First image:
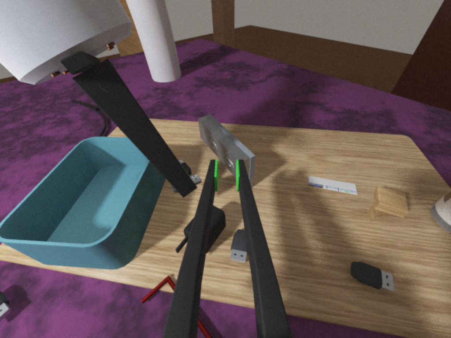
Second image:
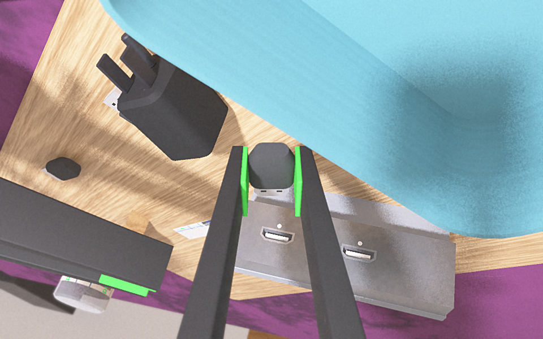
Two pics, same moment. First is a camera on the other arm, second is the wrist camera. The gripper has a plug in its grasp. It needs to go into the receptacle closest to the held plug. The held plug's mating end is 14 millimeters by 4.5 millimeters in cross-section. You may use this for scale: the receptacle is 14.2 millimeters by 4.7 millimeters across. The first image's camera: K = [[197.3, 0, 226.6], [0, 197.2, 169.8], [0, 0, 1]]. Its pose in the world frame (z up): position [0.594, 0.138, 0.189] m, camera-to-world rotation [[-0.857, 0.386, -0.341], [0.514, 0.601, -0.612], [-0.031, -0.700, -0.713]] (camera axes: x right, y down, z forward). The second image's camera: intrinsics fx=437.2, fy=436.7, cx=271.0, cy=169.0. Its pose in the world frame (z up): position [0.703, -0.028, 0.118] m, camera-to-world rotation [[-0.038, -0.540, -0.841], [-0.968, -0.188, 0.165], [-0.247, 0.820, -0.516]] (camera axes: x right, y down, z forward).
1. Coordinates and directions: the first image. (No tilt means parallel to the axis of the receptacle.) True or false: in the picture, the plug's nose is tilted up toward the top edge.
False
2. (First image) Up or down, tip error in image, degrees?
Down 2°
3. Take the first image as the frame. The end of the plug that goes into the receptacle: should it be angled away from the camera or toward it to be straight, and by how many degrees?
Away from the camera, 2°
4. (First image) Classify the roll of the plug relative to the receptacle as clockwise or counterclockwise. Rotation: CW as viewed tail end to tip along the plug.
Counterclockwise
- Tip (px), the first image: (199, 177)
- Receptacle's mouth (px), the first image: (230, 162)
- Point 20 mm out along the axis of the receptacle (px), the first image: (214, 168)
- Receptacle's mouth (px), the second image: (276, 235)
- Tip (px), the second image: (271, 191)
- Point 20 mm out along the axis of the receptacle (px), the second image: (275, 217)
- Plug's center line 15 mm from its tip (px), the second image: (271, 171)
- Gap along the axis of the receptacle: 39.4 mm
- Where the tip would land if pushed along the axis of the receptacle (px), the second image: (274, 232)
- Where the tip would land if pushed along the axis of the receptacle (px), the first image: (230, 163)
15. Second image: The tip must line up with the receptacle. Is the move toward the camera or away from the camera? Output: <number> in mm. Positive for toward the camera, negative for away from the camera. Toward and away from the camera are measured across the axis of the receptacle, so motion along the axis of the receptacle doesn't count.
1.9
